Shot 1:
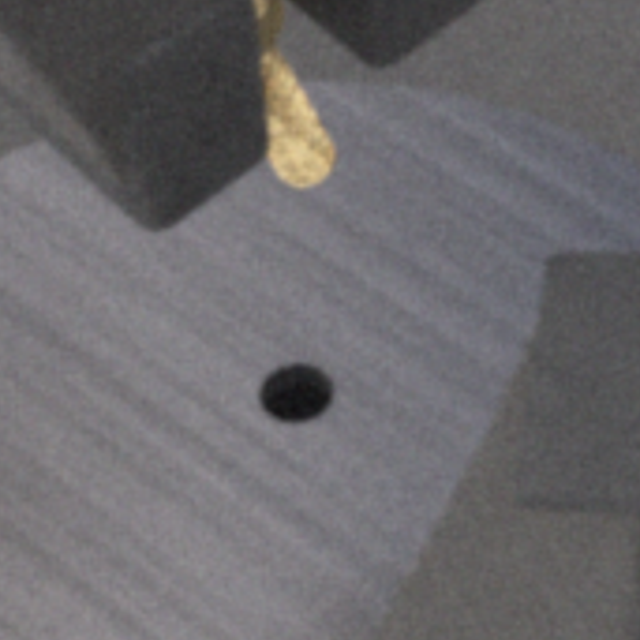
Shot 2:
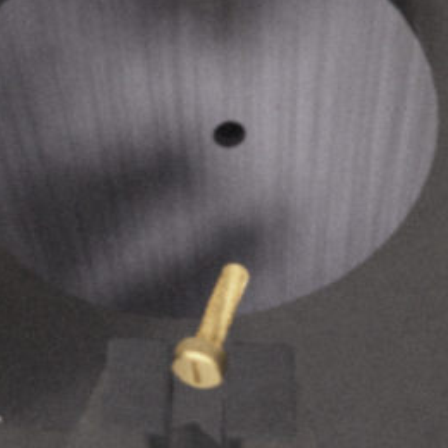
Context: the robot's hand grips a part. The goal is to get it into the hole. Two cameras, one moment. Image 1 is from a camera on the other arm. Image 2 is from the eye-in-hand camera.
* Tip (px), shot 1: (307, 160)
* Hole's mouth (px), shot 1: (296, 393)
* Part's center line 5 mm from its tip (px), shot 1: (283, 121)
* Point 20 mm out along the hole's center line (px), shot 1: (268, 217)
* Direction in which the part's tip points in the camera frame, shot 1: [0.17, 0.40, 0.90]
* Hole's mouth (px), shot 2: (229, 134)
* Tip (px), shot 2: (235, 273)
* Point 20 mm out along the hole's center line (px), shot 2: (230, 217)
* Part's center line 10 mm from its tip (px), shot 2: (216, 321)
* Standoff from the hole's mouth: 28.1 mm
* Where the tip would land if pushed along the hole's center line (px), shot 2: (233, 153)
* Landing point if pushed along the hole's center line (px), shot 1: (341, 416)
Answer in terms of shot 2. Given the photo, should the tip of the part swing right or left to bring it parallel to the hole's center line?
Left
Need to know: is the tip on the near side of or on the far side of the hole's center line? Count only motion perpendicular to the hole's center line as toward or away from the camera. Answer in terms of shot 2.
Far side
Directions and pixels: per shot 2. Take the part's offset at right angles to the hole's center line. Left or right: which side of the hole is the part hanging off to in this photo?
right
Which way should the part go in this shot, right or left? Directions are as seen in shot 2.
It should go left.
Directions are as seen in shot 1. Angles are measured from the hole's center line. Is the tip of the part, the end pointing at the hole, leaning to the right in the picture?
Yes
